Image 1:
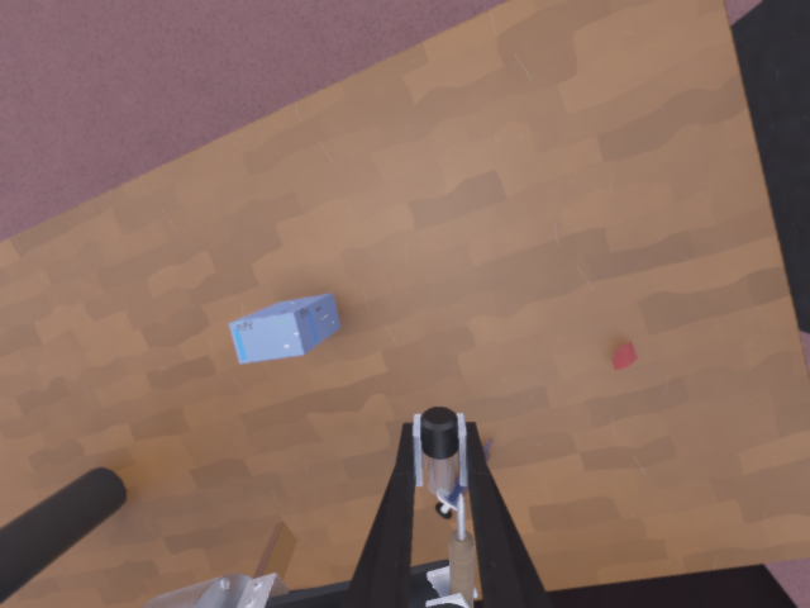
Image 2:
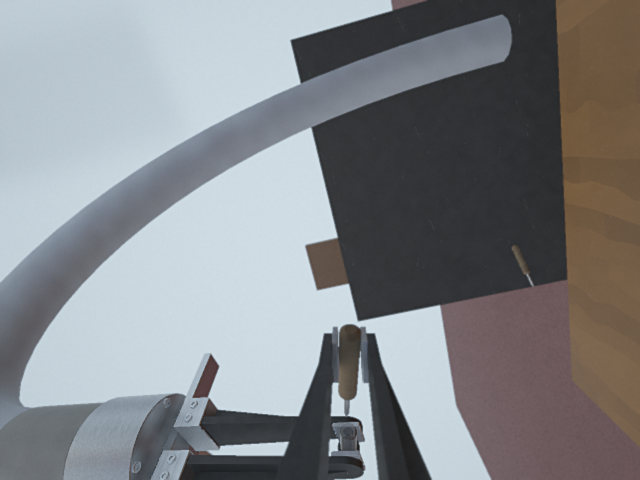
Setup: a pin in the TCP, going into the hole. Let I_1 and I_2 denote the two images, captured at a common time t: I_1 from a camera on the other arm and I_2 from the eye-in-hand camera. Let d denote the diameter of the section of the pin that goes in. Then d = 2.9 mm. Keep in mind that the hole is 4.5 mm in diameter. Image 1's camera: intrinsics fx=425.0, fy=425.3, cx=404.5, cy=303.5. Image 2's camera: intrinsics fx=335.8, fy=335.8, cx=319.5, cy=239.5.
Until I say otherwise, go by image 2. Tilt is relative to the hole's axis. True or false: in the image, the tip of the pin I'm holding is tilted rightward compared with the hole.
False

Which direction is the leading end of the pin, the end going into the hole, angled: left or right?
left

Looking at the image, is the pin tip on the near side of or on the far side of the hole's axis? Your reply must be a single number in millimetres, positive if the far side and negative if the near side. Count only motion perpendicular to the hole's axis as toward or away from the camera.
6.4

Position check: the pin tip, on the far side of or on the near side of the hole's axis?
far side
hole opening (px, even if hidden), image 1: [441, 487]
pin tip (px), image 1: [460, 493]
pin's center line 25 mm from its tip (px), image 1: [461, 545]
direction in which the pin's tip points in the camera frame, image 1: [-0.06, -0.91, -0.40]
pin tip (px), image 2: [346, 416]
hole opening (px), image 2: [348, 431]
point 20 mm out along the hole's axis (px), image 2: [347, 409]
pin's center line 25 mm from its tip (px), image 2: [347, 388]
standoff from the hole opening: 1.7 mm
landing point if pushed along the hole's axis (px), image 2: [346, 418]
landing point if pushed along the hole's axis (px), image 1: [460, 489]
